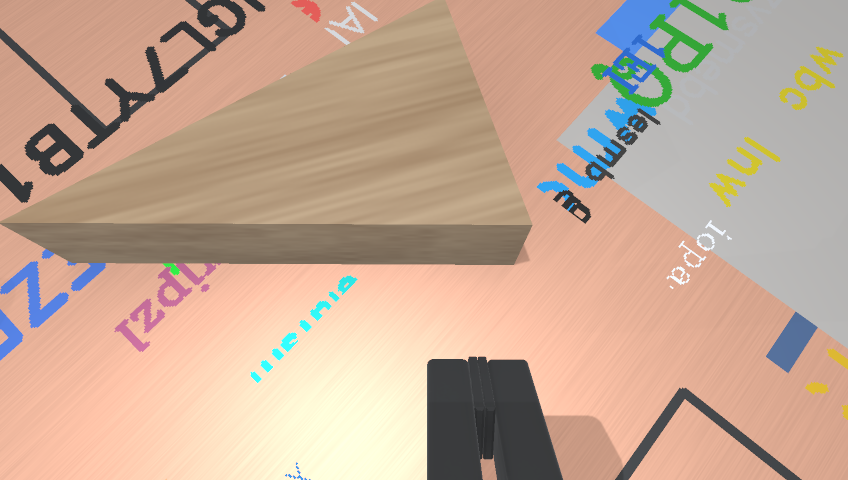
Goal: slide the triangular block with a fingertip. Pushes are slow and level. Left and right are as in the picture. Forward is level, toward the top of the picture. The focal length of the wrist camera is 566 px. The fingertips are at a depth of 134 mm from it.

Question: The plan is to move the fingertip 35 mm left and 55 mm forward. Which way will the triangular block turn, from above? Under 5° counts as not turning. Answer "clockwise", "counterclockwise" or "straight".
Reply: straight

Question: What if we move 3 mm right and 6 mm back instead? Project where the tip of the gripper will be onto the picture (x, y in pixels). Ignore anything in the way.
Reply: (488, 405)

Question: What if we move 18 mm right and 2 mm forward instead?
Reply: (550, 370)

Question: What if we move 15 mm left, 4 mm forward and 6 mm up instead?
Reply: (411, 356)

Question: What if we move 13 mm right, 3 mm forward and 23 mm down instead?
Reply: (516, 378)

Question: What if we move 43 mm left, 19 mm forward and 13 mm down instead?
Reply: (312, 313)
